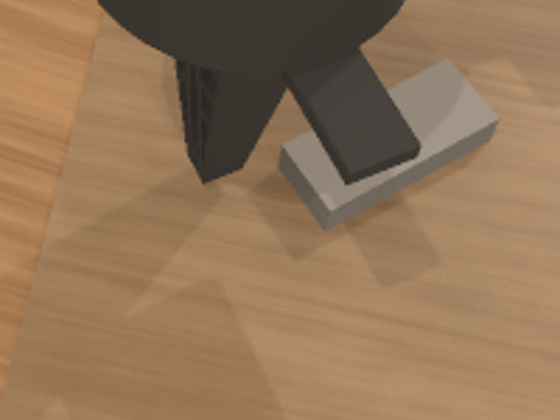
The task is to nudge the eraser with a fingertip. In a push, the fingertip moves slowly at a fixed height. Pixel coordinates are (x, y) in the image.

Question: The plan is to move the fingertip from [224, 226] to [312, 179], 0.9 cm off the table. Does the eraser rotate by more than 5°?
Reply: No.
